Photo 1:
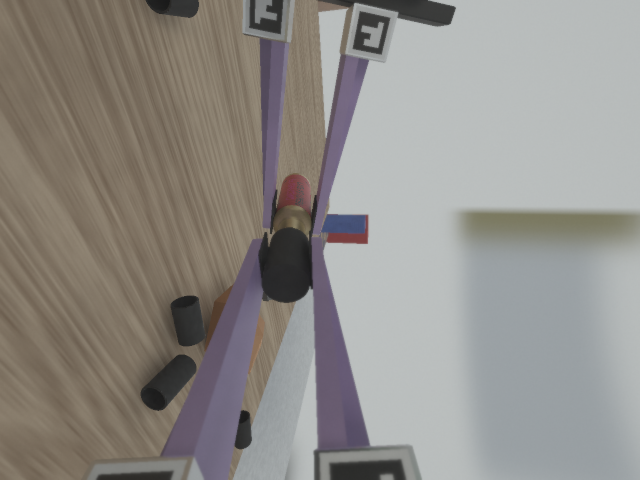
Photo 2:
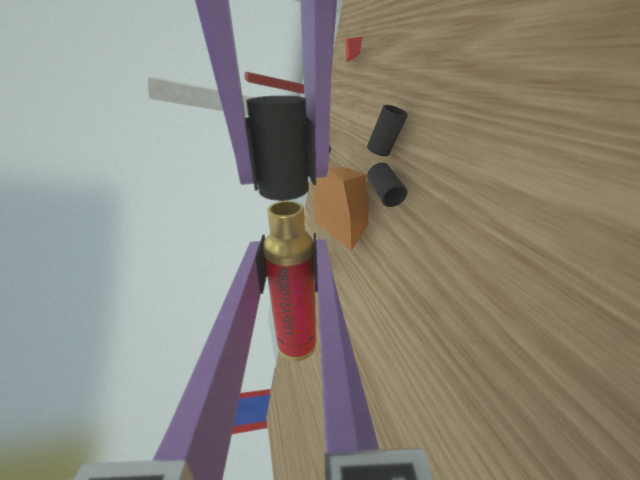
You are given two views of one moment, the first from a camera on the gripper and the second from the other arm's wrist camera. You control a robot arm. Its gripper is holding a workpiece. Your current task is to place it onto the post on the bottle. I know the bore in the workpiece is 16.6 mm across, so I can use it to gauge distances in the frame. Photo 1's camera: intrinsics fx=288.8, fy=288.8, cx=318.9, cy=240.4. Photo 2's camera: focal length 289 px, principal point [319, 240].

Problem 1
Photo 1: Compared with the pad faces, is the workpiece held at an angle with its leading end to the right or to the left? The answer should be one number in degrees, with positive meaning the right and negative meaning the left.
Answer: 0

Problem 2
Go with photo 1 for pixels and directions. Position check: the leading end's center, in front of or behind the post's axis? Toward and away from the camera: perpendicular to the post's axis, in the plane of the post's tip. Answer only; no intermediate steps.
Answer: In front

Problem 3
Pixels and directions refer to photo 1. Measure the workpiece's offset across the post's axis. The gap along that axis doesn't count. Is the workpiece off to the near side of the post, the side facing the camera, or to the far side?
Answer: near
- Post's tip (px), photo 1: [290, 240]
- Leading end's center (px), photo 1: [289, 244]
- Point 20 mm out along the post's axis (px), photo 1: [288, 260]
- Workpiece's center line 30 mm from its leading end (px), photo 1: [286, 281]
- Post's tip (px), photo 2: [285, 208]
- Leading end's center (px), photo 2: [284, 190]
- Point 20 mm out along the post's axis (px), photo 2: [281, 160]
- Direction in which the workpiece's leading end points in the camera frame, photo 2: [0.01, 0.83, 0.55]
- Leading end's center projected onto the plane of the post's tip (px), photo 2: [285, 211]
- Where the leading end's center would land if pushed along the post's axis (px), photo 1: [290, 236]

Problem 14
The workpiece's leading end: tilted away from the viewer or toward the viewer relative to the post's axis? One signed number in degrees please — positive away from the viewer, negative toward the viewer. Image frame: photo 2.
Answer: 0
